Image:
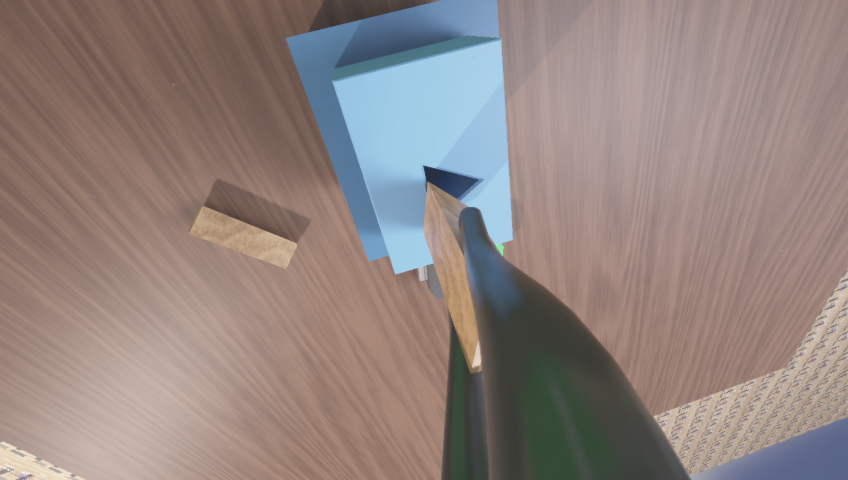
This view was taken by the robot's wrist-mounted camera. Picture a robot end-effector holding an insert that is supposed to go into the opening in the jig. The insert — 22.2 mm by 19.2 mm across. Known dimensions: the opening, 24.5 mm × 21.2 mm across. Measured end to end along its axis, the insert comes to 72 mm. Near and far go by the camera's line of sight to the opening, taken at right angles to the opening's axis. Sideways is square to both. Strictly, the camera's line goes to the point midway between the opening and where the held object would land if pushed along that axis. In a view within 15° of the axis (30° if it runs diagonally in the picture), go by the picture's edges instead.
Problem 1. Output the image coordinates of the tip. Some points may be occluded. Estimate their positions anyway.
(440, 206)

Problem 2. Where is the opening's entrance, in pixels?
(446, 189)

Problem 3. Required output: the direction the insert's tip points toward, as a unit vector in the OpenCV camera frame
[-0.17, -0.52, 0.84]

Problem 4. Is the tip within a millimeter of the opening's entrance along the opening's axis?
yes

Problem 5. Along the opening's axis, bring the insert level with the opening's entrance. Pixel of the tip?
(439, 205)

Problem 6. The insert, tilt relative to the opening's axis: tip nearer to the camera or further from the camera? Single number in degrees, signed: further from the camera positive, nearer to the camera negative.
2.0

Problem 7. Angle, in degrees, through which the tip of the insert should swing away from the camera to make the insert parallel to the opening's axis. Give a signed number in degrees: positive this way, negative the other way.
-2.0

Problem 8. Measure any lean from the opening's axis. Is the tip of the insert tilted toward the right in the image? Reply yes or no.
yes

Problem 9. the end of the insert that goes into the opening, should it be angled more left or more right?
left

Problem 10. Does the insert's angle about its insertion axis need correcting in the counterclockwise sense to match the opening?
Yes.

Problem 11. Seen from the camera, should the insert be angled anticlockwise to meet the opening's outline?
Yes

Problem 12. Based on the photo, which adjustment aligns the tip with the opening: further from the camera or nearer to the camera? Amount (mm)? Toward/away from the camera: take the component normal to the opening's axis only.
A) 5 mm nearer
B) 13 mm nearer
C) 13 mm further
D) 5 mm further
A

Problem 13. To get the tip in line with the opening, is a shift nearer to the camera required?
yes
